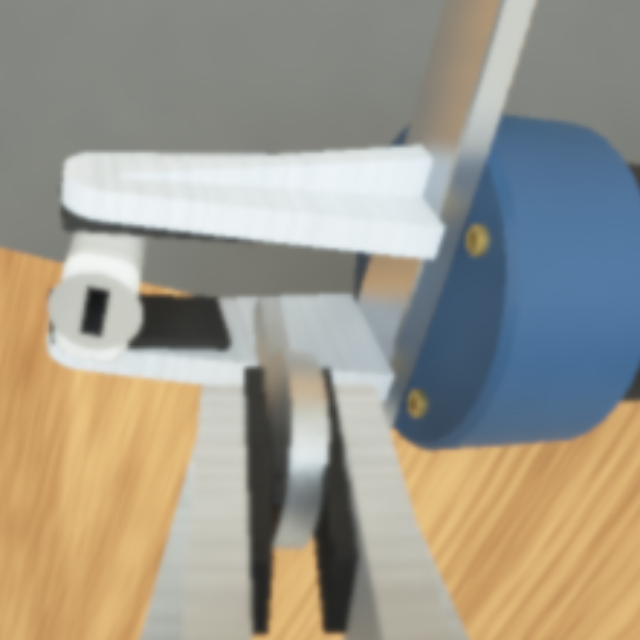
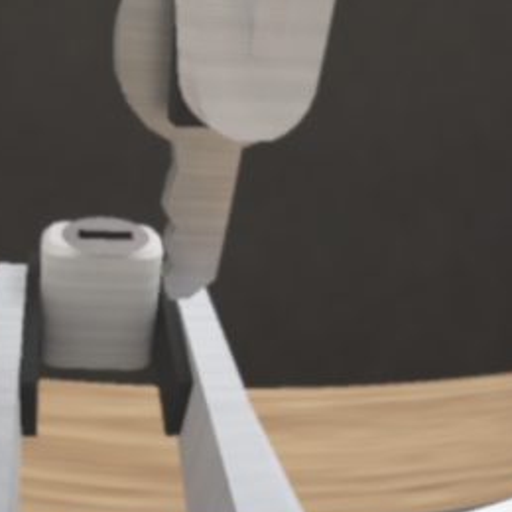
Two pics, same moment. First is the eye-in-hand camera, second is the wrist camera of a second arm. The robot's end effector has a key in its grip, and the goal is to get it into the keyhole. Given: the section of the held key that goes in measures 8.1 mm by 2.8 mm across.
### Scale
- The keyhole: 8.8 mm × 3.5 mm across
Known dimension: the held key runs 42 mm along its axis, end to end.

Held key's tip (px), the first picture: [263, 310]
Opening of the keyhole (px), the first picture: [94, 312]
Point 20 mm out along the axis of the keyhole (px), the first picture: [75, 397]
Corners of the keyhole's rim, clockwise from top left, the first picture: [87, 285], [110, 290], [102, 337], [79, 333]
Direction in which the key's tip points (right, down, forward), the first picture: [-0.10, -0.37, 0.93]
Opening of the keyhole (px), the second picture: [105, 235]
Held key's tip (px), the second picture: [176, 293]
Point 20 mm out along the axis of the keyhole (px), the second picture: [113, 112]
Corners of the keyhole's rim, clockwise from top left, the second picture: [77, 229], [132, 231], [133, 240], [77, 238]
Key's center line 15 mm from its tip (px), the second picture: [197, 181]
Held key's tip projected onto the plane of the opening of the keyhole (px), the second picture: [173, 314]
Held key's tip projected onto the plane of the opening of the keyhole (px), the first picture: [262, 299]
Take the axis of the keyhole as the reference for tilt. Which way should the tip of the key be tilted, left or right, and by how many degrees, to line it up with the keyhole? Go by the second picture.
Right, 3 degrees
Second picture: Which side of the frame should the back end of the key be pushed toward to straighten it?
Left
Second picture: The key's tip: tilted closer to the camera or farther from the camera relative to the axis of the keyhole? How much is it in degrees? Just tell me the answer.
2° farther
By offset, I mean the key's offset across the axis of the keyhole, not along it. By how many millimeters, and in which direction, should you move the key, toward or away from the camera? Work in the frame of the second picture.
22 mm away from the camera
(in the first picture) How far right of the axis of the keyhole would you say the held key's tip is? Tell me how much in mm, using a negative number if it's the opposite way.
+24
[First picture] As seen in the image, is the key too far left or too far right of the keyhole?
Too far right
